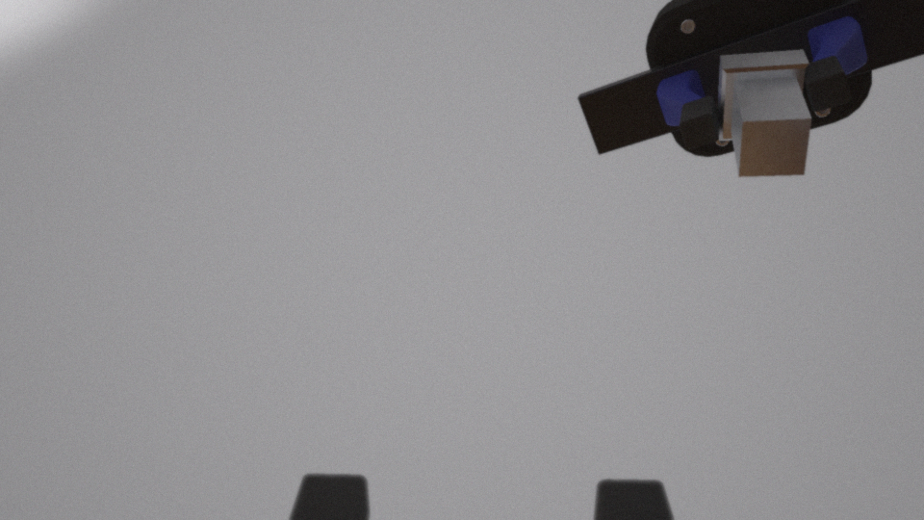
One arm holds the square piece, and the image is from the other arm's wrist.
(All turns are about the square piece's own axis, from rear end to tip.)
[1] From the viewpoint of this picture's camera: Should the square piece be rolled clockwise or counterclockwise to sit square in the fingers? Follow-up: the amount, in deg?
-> counterclockwise, 18°
